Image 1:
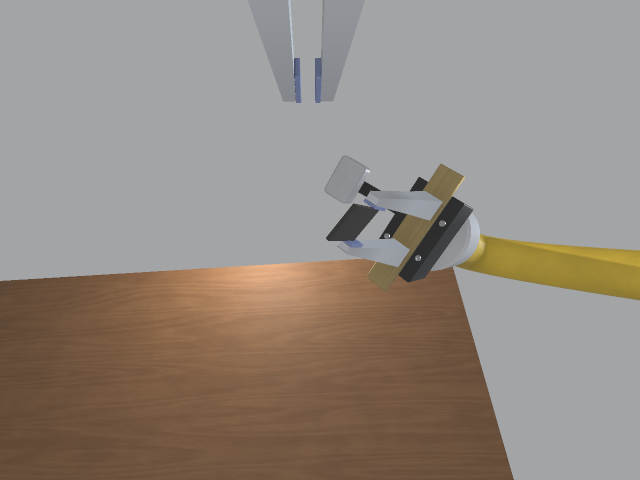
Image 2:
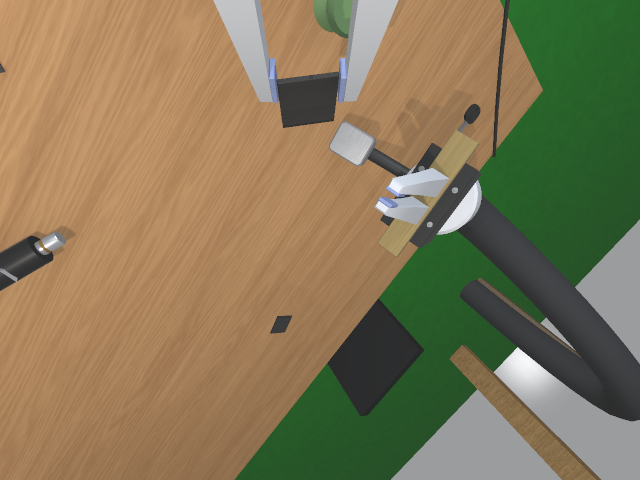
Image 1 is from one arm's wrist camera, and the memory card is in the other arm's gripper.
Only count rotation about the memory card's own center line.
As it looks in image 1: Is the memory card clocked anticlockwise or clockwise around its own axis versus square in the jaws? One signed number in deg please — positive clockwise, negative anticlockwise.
8.3
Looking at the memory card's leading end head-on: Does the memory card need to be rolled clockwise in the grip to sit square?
no
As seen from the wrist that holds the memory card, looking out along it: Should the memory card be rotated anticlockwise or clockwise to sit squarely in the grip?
clockwise
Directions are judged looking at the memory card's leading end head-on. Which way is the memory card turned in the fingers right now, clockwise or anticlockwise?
clockwise
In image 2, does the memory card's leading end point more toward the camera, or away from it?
away
